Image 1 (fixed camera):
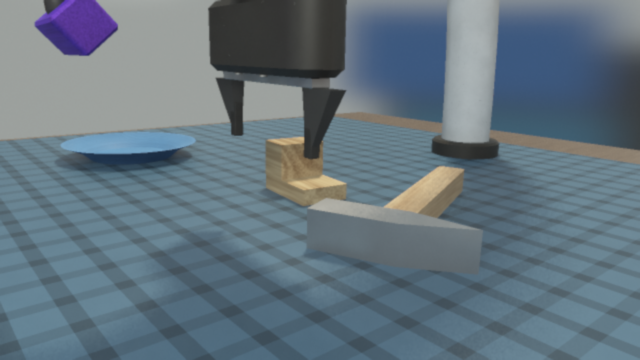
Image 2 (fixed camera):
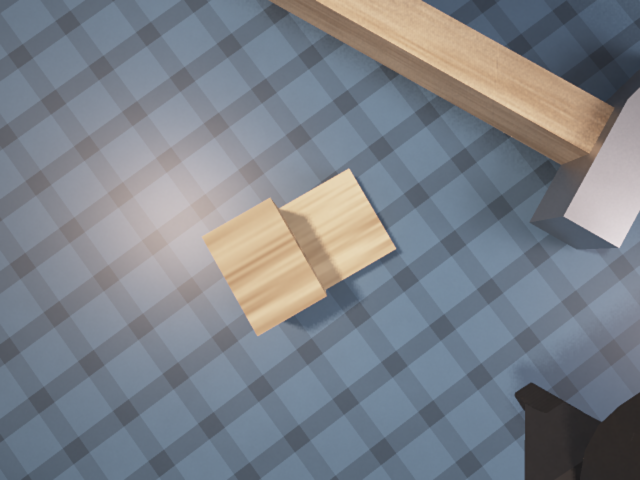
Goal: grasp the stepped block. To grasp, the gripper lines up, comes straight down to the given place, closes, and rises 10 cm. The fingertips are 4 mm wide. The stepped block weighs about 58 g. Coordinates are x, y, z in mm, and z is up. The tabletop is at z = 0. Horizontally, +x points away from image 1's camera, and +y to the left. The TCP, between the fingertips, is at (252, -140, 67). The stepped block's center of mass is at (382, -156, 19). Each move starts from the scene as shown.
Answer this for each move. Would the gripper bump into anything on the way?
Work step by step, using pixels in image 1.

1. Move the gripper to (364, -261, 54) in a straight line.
Path of the gripper's tip: (270, 145) to (413, 141)
Height above the table: 67 mm to 54 mm
Nothing is in the way.
Answer: No

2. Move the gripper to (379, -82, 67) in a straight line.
Path of the gripper's tip: (270, 145) to (220, 120)
Height above the table: 67 mm to 67 mm
Nothing is in the way.
Answer: No
